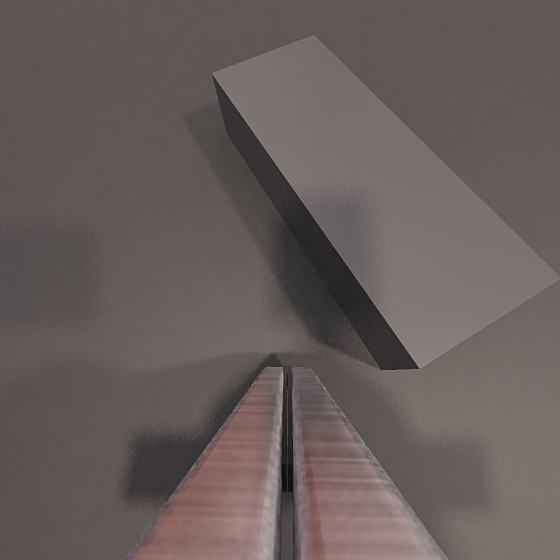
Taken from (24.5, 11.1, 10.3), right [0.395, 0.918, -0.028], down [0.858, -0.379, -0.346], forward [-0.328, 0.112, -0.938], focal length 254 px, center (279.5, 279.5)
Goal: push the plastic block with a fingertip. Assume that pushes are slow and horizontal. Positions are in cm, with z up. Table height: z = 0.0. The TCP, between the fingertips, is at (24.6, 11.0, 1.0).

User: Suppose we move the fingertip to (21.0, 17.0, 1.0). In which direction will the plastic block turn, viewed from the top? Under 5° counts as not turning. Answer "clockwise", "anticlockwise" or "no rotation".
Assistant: anticlockwise
